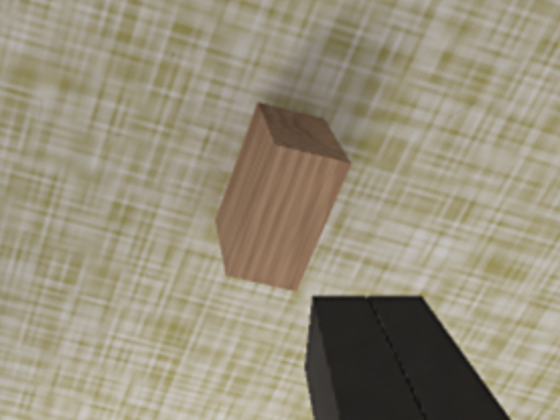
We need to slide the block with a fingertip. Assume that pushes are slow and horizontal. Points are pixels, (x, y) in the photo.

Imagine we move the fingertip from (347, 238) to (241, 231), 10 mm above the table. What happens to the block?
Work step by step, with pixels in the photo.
In the photo, it goes mostly left.
The center of mass is at (276, 194). Projected to the push's height, it's at (273, 185).
The push's line passes below the center of mass.
Pushing left, below the center of mass, turns it clockwise.
Answer: It slides, and turns clockwise by about 50° (seen from above).
